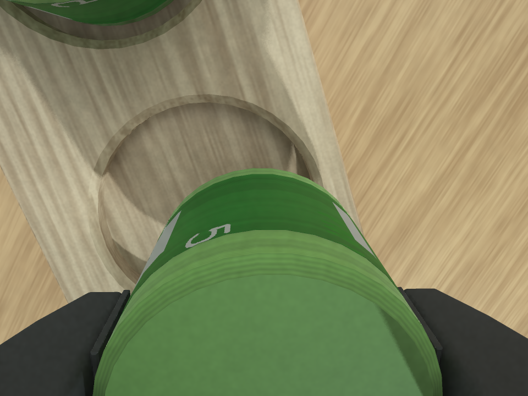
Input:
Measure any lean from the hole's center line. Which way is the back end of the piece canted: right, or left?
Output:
It's canted left.
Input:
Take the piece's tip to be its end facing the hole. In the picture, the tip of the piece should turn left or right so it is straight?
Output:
left
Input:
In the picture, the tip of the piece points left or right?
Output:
right
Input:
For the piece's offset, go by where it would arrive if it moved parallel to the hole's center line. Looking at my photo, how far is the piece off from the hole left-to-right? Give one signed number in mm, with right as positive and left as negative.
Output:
+12.5 mm
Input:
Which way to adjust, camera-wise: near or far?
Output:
Near.
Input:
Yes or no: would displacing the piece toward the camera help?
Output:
Yes
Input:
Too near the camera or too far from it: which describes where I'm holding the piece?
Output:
Too far from it.
